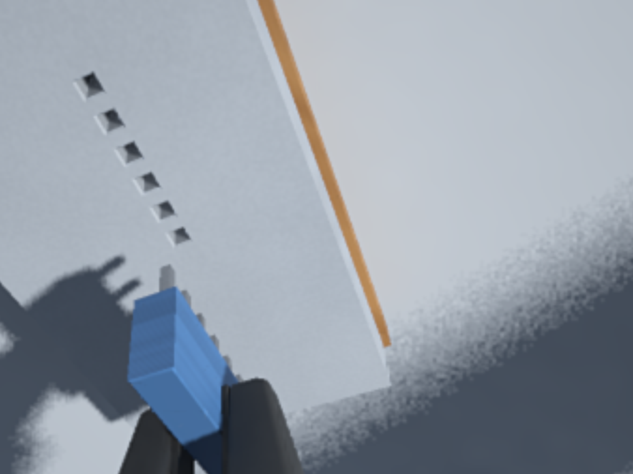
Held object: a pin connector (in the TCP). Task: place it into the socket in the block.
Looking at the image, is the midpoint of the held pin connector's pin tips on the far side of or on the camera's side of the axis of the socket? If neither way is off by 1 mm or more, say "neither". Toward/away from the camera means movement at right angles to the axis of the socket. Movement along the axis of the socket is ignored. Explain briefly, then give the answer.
Leading end at (205, 328), socket at (138, 169)
Gap along the axis ≈ 10.5 mm
Pushed straight in, it lands at (205, 281)
Its miss has a component of 106.7 px away from the camera
Scale that way ≈ 5.47 px/mm
Offset = 106.7 / 5.47 = 19.5 mm
Answer: far side

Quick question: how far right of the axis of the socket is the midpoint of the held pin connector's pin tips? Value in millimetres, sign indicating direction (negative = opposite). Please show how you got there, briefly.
Leading end at (205, 328), socket at (138, 169)
Gap along the axis ≈ 10.5 mm
Pushed straight in, it lands at (205, 281)
Its miss has a component of 71.9 px right
Scale that way ≈ 6.75 px/mm
Offset = 71.9 / 6.75 = 10.7 mm
Answer: 10.7
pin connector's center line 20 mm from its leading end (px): (206, 437)
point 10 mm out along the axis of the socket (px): (133, 214)
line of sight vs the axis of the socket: 34°
